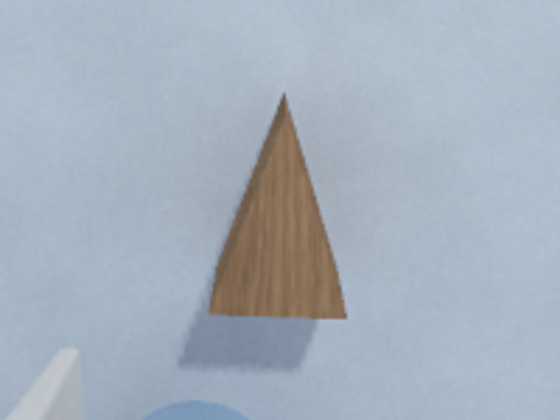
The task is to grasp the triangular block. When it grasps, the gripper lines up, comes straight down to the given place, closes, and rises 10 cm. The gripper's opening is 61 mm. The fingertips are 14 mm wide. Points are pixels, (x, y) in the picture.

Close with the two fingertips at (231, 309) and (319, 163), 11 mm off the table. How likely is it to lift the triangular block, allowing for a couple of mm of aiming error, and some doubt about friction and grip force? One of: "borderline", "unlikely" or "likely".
borderline
